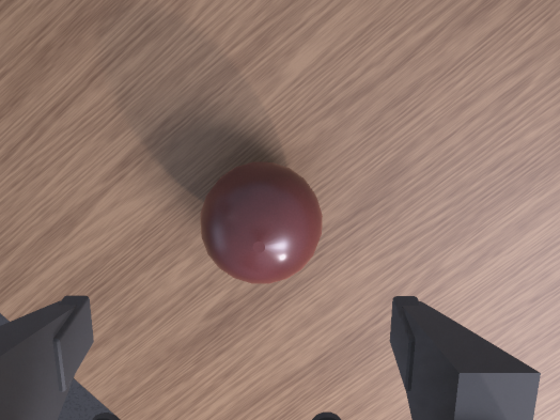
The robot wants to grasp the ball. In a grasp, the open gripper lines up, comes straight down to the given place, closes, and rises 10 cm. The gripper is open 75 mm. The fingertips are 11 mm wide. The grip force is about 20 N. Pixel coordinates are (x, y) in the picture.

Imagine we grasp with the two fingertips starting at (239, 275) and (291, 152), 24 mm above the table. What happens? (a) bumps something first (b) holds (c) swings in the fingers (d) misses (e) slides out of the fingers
b
